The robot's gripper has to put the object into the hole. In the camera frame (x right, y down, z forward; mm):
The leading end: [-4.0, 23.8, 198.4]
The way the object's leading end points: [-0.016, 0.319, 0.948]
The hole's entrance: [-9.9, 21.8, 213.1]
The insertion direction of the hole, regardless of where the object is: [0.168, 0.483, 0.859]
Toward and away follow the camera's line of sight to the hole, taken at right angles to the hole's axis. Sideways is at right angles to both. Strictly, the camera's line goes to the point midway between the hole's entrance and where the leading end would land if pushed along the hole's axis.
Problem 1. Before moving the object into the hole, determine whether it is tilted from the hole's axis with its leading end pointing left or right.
Left

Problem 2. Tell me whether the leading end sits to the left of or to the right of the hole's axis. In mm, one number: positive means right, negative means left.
3.2

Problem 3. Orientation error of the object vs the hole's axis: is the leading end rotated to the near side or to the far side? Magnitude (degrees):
Far side, 14°

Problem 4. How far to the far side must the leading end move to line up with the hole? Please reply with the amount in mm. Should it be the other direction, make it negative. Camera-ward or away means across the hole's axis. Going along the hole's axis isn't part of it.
11.4
